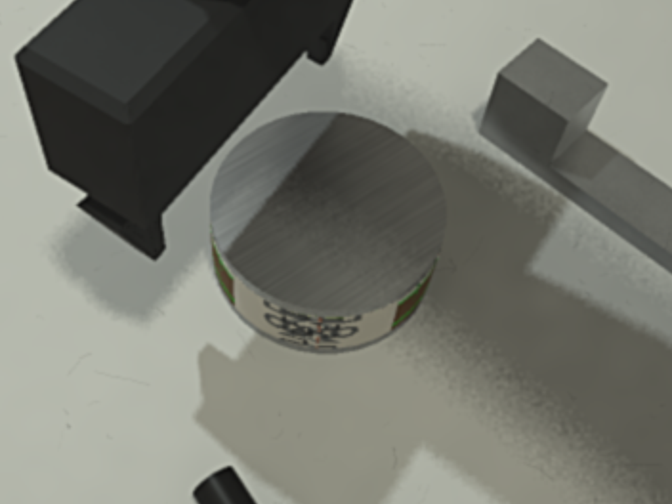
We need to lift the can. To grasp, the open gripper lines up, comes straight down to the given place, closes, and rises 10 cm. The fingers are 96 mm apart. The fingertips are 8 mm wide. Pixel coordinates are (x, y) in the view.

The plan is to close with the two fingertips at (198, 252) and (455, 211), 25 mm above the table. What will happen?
It's held firmly, and lifts cleanly.
